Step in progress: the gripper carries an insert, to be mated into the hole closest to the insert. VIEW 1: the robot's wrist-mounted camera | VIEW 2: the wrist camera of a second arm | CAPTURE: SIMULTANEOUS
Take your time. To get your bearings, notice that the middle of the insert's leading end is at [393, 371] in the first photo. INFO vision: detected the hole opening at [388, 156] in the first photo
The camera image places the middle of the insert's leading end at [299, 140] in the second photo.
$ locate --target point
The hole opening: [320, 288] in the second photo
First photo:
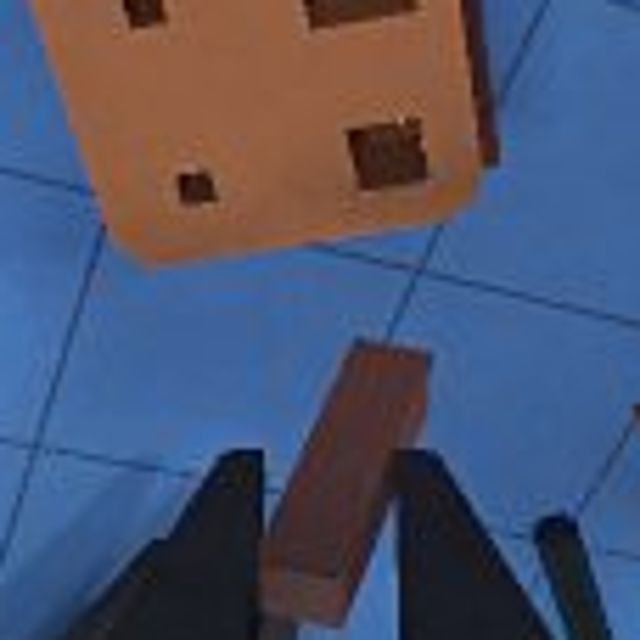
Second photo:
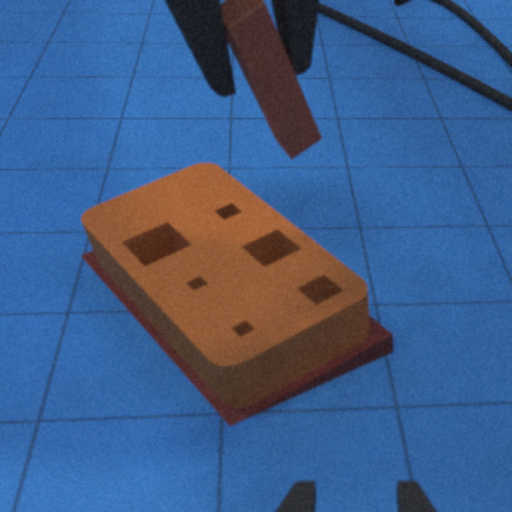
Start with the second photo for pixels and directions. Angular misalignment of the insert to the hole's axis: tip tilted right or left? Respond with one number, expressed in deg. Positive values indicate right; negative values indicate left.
16

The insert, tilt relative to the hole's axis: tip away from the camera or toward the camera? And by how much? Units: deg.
Away, 11°

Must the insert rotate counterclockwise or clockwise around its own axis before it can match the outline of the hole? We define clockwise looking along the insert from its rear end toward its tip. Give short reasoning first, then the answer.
Across its tip, its midline runs from [284, 151] to [314, 130]
Matched to the hole, that would run from [285, 152] to [313, 128]
So it's rolled about 10° clockwise
Final answer: Counterclockwise
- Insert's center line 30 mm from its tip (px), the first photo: [304, 579]
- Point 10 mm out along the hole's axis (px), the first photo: [391, 198]
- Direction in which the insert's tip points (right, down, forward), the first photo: [0.31, -0.69, 0.65]
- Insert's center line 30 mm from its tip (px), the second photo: [242, 15]
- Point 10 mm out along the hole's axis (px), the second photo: [316, 258]
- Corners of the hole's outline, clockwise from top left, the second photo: [297, 287], [324, 273], [343, 289], [316, 304]
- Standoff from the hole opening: 42.9 mm
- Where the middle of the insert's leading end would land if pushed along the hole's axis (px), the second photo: [318, 291]
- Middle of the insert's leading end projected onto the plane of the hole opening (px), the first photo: [380, 162]

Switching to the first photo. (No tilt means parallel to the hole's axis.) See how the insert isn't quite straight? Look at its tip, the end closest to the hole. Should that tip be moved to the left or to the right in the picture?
Left

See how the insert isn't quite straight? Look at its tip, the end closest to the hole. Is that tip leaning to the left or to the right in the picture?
Right
